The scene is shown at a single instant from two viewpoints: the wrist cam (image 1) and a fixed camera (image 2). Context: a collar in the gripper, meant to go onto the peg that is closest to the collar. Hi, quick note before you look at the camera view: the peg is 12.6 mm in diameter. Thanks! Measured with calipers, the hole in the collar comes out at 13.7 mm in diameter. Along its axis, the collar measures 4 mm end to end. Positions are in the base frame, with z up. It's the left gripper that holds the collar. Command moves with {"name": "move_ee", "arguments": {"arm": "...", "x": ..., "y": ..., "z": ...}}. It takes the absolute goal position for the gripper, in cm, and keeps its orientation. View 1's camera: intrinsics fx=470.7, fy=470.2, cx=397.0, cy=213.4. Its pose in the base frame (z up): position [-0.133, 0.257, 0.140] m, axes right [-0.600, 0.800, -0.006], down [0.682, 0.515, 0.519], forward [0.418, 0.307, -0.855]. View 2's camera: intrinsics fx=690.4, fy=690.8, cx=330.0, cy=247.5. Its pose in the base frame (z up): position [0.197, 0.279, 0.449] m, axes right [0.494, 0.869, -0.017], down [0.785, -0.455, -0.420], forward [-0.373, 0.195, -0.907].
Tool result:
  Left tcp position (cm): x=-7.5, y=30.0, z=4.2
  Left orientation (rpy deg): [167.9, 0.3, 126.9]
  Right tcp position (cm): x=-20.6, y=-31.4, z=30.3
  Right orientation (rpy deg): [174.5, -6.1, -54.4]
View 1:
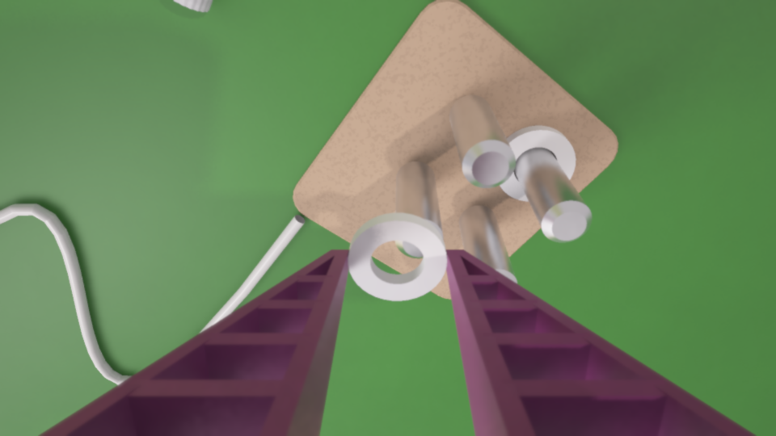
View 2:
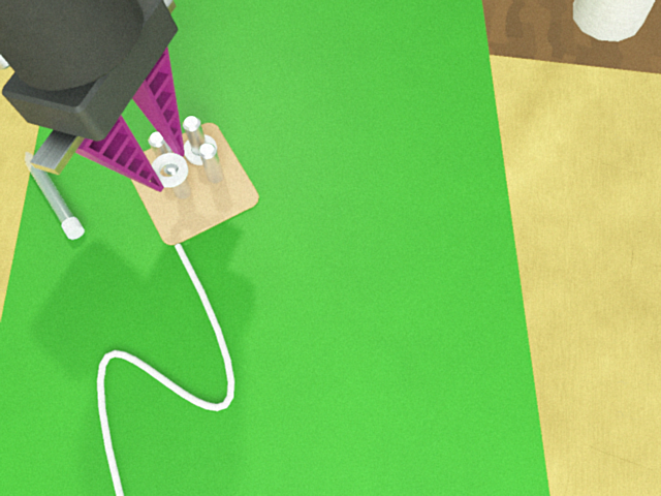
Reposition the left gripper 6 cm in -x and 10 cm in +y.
{"name": "move_ee", "arguments": {"arm": "left", "x": -13.5, "y": 40.0, "z": 4.2}}

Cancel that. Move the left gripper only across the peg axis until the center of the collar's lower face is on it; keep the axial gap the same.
{"name": "move_ee", "arguments": {"arm": "left", "x": -8.0, "y": 30.3, "z": 4.2}}
